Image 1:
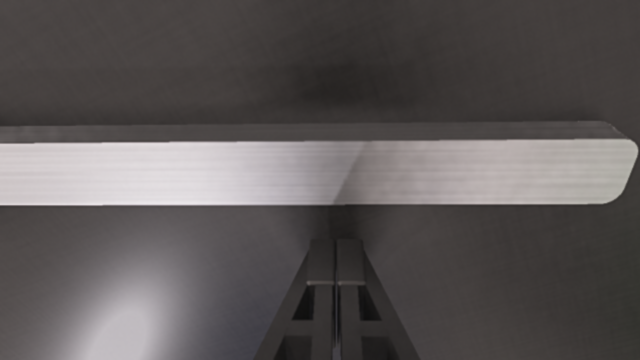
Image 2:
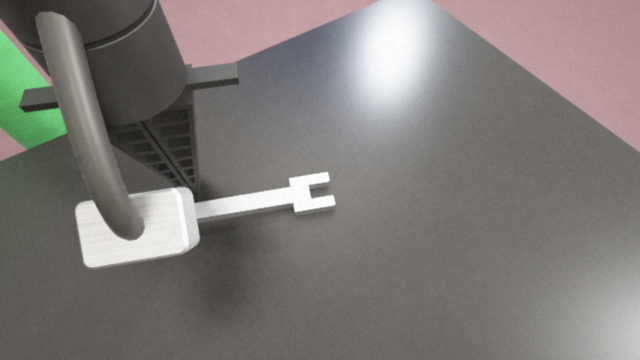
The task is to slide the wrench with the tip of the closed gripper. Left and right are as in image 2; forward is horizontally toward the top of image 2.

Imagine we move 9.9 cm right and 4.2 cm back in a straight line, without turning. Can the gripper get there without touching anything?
No
